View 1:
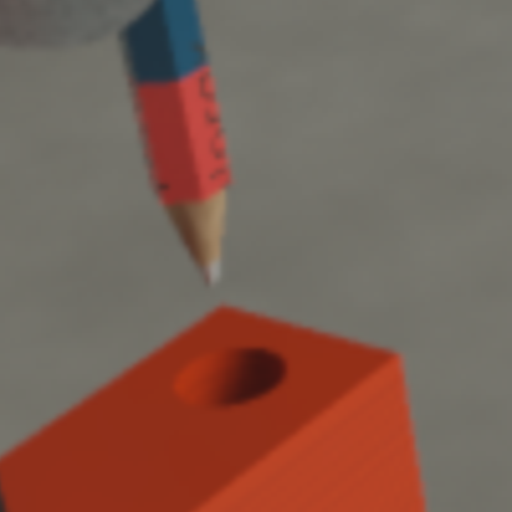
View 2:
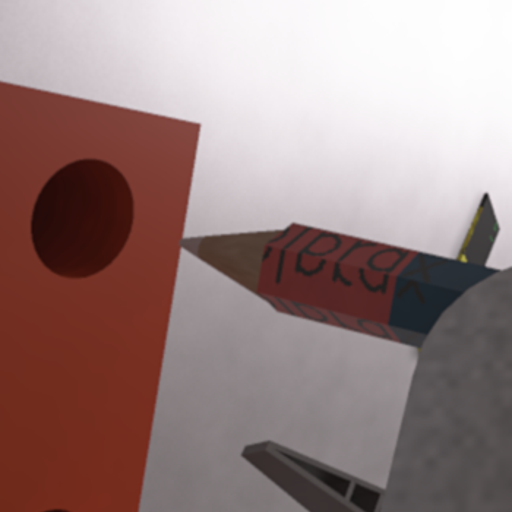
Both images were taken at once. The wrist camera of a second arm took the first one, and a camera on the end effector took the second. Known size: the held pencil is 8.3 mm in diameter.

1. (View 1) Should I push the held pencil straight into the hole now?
Yes. It's lined up and straight, so guide it straight in.
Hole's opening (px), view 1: [231, 376]
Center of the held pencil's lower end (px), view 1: [211, 283]
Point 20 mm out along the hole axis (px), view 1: [195, 203]
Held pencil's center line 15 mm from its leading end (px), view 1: [183, 149]
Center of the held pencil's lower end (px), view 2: [182, 242]
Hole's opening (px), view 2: [86, 219]
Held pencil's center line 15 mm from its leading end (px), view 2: [324, 276]
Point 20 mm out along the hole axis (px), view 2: [266, 262]
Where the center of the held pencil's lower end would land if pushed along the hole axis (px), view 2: [86, 219]
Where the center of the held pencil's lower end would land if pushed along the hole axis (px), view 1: [231, 376]
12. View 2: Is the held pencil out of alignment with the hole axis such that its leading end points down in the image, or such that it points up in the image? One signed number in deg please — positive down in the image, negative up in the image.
0
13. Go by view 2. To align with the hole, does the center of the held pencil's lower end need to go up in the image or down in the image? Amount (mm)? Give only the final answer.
0.0 mm
